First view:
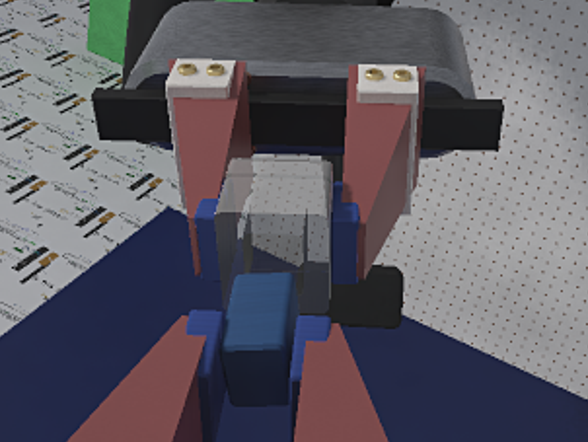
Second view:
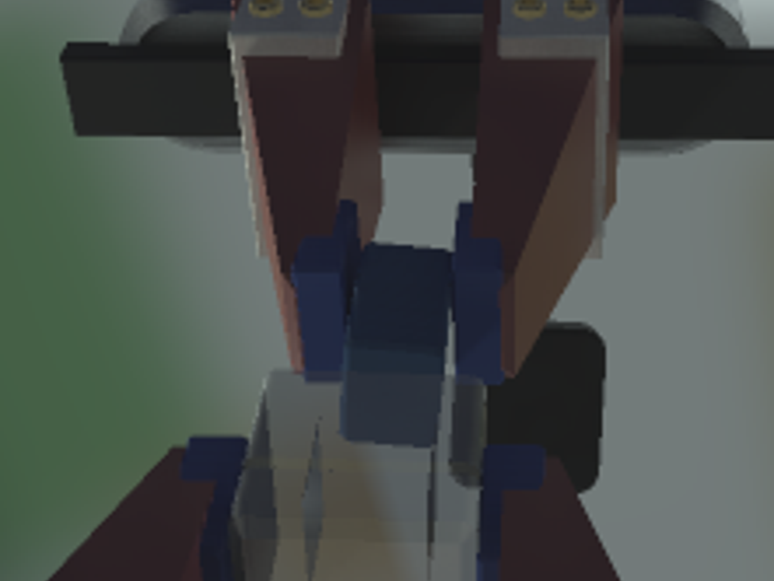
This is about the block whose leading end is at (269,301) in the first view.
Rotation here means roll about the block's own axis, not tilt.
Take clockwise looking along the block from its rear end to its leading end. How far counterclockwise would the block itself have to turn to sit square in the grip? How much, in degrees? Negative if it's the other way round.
-7

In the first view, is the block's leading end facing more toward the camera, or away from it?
Away

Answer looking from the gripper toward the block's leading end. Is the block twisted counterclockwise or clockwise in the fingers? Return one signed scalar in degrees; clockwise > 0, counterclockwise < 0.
-7
